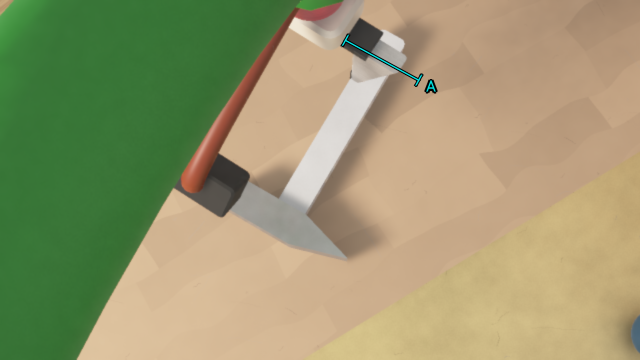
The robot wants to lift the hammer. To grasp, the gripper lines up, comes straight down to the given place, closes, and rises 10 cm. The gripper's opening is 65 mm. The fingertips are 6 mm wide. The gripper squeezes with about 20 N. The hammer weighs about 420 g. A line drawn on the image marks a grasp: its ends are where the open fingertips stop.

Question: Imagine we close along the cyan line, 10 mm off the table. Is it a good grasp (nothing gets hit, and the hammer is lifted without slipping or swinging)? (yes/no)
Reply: no
